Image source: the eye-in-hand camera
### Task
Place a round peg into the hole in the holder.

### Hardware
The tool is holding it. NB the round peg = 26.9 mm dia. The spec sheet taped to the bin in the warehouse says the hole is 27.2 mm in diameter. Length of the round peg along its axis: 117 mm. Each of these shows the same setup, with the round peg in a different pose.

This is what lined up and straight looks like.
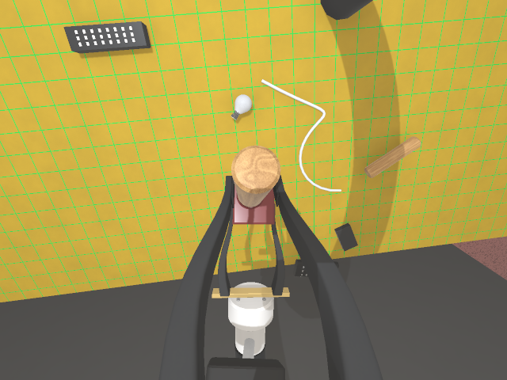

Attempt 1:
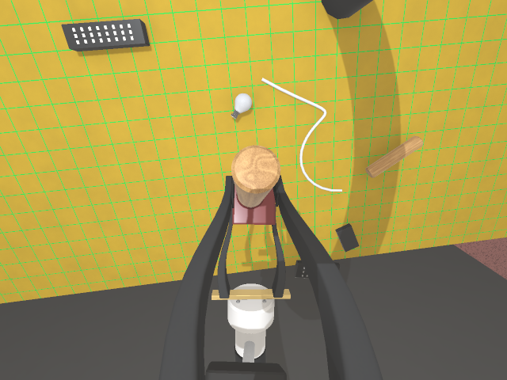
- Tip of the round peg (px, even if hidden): (250, 194)
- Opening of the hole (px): (250, 195)
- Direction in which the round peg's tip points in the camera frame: [-0.06, 0.14, 0.99]
